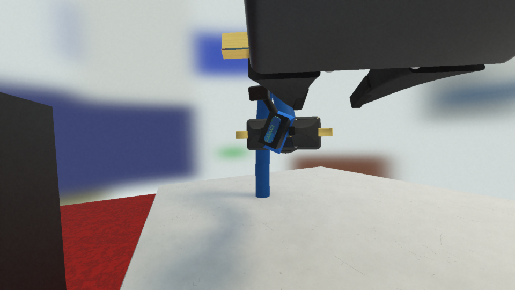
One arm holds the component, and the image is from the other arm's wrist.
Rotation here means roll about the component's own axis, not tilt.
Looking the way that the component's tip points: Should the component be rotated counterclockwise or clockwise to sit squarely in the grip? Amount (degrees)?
clockwise, 24°
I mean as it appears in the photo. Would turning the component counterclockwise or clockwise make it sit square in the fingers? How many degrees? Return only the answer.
counterclockwise, 24°
